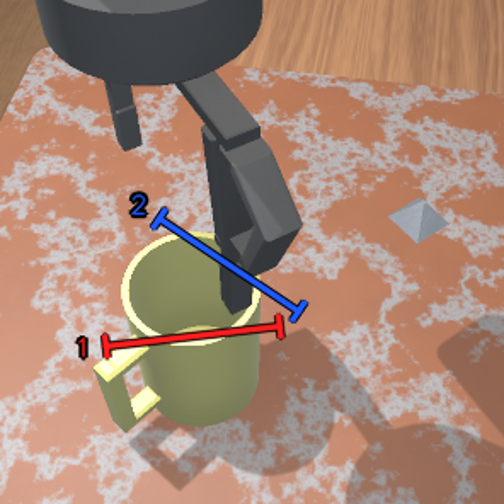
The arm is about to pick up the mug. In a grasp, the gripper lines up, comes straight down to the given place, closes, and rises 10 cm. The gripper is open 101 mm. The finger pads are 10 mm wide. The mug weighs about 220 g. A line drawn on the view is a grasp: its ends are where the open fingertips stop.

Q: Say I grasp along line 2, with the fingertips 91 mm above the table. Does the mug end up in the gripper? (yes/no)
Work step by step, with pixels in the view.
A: Open fingertips: [159, 218] and [298, 311]
Way in: clear.
The fingers overlap it by 8 mm from their tips.
They meet a corner or a slope.
That's too steep for friction to hold.
Answer: no
